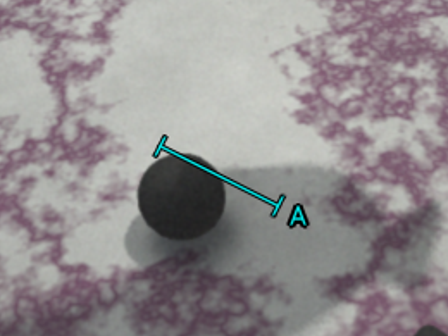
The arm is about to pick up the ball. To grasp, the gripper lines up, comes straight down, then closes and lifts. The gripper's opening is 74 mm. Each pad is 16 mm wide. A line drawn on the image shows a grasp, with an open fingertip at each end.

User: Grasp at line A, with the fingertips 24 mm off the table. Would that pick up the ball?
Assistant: No.
